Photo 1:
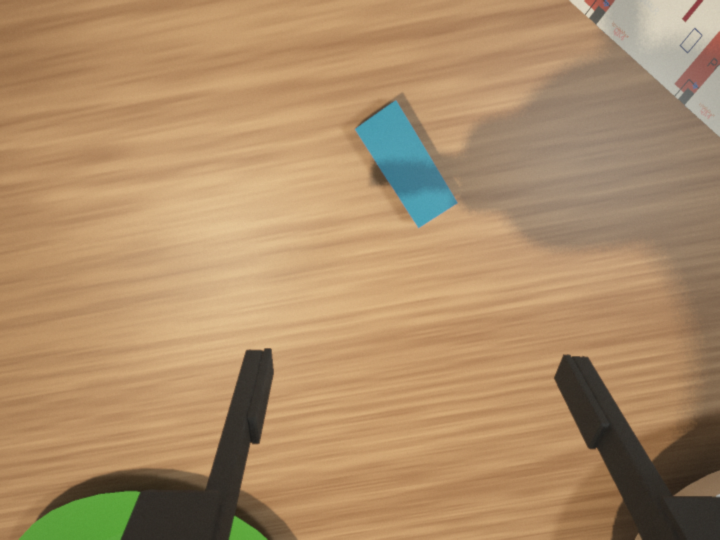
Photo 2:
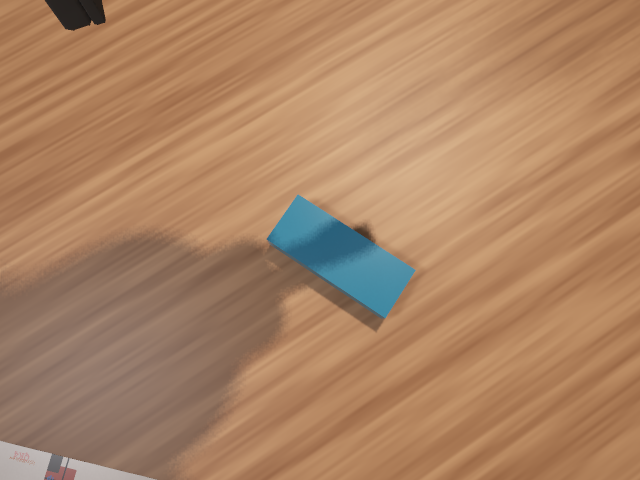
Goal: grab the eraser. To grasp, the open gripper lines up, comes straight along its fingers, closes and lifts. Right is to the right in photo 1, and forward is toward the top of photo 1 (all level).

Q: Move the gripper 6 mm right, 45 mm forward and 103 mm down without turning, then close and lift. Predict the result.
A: It's held firmly, and lifts cleanly.
